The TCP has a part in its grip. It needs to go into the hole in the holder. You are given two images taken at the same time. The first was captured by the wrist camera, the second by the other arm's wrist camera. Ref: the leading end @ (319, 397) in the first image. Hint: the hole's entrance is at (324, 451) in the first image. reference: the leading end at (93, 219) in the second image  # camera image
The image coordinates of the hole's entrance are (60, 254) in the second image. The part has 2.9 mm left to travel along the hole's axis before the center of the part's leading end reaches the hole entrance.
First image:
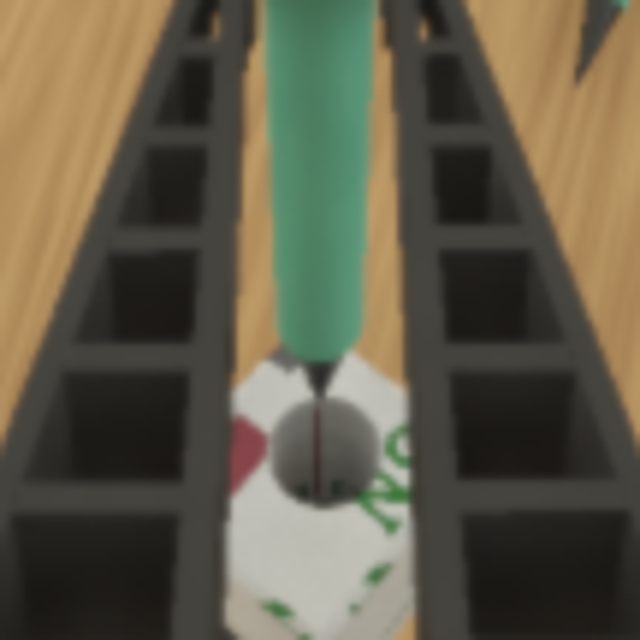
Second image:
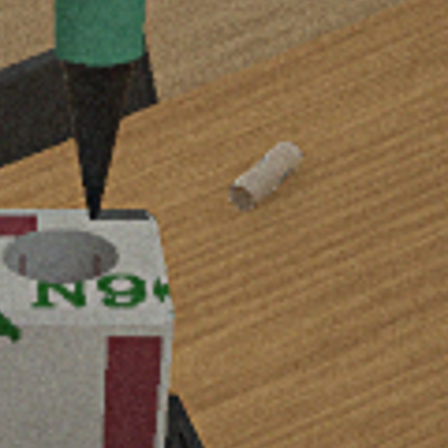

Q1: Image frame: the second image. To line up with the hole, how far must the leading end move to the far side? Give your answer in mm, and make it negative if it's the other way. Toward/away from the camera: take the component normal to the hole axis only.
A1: -4
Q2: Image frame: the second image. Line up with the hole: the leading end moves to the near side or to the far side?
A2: Near side
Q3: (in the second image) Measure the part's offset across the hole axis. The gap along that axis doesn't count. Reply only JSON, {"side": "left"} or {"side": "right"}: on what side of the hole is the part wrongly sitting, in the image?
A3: {"side": "right"}
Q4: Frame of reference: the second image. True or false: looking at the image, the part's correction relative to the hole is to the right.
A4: False
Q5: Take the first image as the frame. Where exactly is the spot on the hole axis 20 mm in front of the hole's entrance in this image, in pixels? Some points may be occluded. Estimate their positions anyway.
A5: (325, 383)
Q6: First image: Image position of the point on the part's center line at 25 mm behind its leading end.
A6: (319, 307)
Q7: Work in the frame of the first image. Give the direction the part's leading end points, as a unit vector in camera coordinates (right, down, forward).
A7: [0.00, 0.65, 0.76]
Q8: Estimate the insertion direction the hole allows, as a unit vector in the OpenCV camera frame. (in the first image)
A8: [0.00, 0.65, 0.76]
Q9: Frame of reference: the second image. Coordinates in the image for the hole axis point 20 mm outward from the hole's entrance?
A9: (62, 98)
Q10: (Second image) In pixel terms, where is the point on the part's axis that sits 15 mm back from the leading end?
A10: (96, 103)
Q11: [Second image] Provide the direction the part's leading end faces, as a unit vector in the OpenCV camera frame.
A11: [0.00, 0.82, 0.58]
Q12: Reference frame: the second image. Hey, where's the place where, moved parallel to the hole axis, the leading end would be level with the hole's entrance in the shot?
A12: (92, 239)
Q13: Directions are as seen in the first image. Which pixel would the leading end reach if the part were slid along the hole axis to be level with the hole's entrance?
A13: (319, 407)
